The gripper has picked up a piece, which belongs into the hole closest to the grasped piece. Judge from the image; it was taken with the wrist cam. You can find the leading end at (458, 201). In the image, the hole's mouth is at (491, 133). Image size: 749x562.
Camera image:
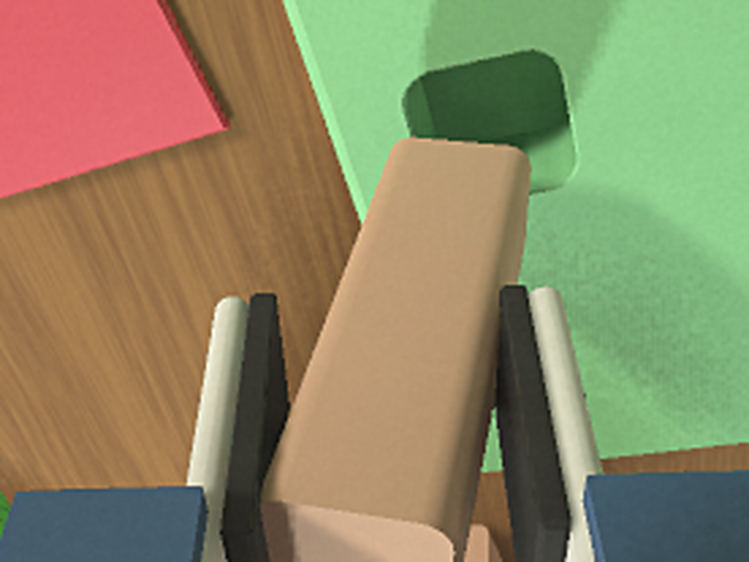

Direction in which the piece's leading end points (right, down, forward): [0.23, -0.69, 0.69]
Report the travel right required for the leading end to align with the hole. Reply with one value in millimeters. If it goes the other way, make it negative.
3.5
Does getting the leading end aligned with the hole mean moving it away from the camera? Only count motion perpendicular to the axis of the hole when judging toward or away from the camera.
No
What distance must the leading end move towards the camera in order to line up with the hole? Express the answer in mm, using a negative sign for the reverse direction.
4.1
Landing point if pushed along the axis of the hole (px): (460, 164)
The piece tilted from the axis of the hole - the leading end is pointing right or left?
Right
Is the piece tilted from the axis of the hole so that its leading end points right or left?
Right
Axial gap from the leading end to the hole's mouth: 7.7 mm
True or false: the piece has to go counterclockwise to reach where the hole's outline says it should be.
True.
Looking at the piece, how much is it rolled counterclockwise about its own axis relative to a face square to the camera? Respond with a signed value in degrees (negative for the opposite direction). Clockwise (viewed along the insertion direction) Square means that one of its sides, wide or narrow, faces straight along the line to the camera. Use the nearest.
12
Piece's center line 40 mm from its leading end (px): (382, 474)
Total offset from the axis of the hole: 5.4 mm
